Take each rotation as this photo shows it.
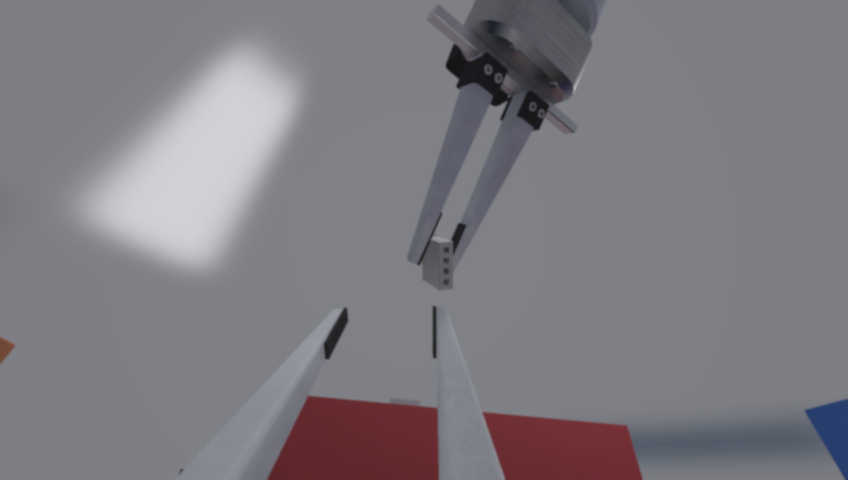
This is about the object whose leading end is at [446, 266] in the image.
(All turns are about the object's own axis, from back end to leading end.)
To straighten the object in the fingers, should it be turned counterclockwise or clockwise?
clockwise
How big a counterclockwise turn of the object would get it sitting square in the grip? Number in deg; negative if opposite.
-26
